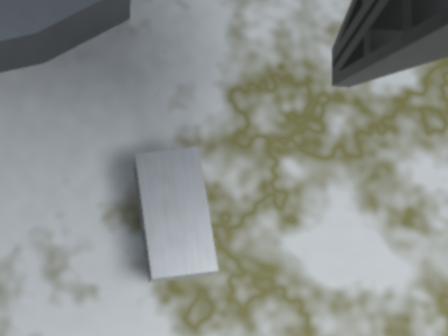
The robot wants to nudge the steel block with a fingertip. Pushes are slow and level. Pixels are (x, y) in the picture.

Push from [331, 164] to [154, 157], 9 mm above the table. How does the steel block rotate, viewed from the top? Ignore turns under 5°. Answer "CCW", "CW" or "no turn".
CCW

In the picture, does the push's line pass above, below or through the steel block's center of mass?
Above it

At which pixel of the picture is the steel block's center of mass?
[173, 216]
